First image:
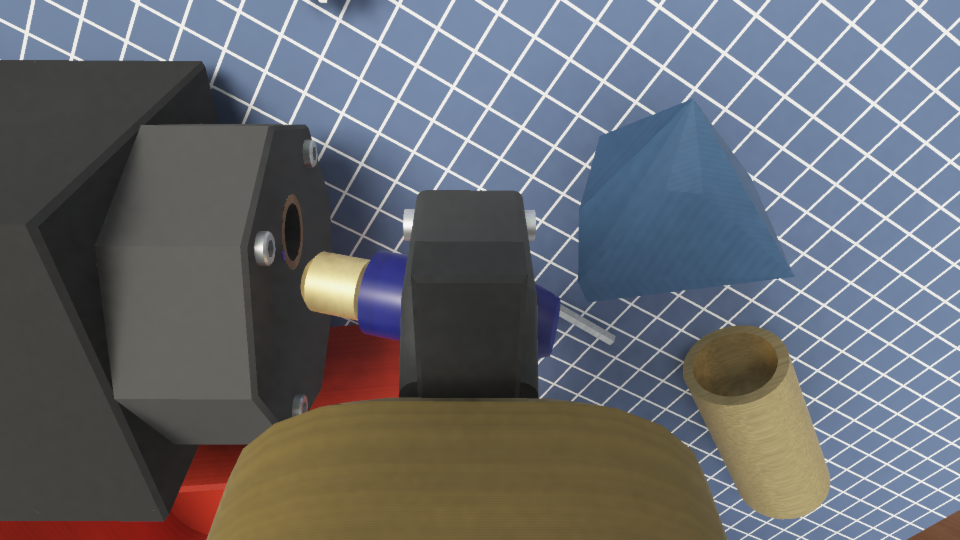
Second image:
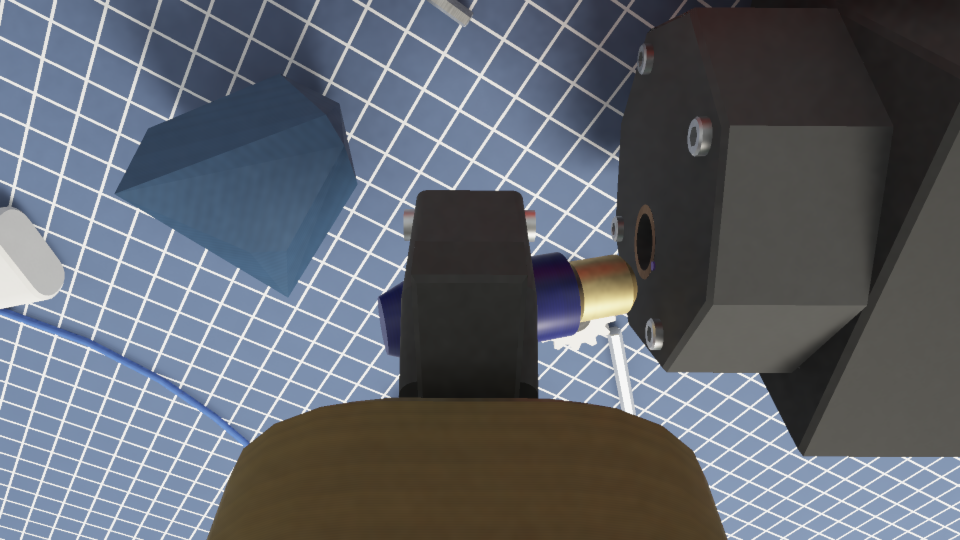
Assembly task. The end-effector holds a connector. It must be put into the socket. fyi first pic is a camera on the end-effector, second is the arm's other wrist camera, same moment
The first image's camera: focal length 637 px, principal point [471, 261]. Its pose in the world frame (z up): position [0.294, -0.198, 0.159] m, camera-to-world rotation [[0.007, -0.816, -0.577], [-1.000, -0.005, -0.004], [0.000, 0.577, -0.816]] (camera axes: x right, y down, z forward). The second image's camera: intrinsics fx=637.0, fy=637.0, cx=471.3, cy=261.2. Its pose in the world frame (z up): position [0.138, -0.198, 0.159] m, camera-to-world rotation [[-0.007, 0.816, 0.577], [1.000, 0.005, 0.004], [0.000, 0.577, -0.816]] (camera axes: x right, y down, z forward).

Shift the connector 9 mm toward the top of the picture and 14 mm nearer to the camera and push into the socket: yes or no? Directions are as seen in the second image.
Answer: No. That move goes the wrong way. Tilt the connector's tail end 9° toward the top of the picture and 13° further from the camera, pivoting on its tip. Move the connector 9 mm toward the top of the picture and 14 mm further from the camera. Then slide it straight in.
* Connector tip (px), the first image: [311, 279]
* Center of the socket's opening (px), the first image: [292, 232]
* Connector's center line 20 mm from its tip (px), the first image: [404, 297]
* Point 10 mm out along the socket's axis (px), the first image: [337, 232]
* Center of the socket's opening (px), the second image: [644, 242]
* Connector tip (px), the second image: [626, 282]
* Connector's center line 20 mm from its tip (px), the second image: [534, 298]
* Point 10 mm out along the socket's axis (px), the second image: [599, 241]
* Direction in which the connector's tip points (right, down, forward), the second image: [0.96, -0.15, 0.23]
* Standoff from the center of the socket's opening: 7 mm
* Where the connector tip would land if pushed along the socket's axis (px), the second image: [662, 282]
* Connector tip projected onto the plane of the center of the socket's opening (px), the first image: [274, 279]
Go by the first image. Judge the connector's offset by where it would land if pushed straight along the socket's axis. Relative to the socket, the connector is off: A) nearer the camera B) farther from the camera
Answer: A
